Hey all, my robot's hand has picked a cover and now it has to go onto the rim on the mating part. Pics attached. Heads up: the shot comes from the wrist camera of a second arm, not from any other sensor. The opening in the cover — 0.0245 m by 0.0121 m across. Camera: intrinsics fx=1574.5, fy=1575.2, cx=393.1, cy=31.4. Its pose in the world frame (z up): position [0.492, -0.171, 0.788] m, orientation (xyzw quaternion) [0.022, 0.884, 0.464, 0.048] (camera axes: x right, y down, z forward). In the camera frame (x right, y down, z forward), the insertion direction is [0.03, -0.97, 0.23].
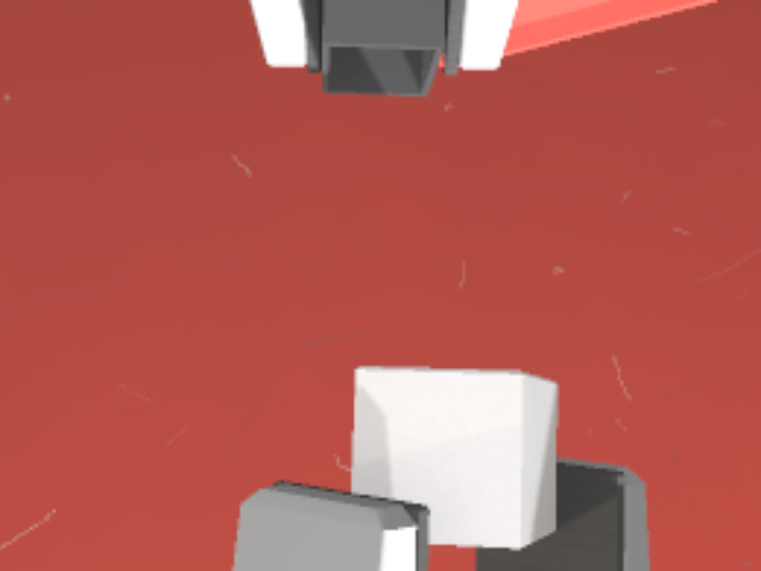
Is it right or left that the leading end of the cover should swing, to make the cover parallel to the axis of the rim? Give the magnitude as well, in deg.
0°
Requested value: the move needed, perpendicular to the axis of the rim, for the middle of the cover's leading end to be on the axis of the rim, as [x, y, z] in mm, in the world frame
[9.0, -1.3, 0.5]
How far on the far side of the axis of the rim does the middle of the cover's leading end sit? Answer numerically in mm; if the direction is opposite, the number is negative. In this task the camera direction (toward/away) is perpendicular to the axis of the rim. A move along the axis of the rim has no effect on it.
+0.6
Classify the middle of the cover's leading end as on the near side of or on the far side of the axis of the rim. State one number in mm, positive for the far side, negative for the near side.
+0.6
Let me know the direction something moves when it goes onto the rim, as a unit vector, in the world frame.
[0.00, -0.36, -0.93]
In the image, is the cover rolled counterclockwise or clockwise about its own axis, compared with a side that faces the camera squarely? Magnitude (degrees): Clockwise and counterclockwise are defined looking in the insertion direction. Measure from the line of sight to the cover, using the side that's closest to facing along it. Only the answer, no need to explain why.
Counterclockwise, 9°
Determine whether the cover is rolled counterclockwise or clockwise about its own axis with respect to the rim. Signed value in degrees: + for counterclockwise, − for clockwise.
+15
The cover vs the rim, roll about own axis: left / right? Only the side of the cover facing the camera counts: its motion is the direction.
Left
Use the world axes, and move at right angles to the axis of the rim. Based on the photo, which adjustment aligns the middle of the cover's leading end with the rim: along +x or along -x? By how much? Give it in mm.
+x, 9.0 mm
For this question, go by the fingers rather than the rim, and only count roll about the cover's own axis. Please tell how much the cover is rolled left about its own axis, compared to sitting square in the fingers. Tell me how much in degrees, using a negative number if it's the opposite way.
-28
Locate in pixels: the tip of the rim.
(378, 71)
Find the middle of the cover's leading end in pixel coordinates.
(464, 374)
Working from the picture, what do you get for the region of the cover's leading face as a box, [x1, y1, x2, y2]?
[356, 365, 557, 381]
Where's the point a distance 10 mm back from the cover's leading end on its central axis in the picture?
(461, 483)
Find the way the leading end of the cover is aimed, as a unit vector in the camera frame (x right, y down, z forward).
[0.04, -0.97, 0.24]
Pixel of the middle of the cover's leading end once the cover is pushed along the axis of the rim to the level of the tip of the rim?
(470, 75)
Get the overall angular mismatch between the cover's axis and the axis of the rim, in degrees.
1°
